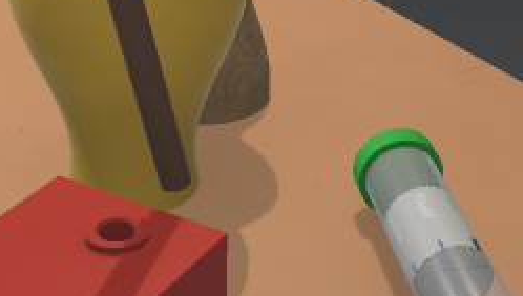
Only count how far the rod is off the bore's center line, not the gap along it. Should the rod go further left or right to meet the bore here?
left
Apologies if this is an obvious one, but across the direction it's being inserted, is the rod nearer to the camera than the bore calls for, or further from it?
further
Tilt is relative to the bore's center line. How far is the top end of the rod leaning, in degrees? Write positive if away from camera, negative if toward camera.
-6°
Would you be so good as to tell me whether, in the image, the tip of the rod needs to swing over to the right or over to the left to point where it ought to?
It needs to swing 12° over to the left.
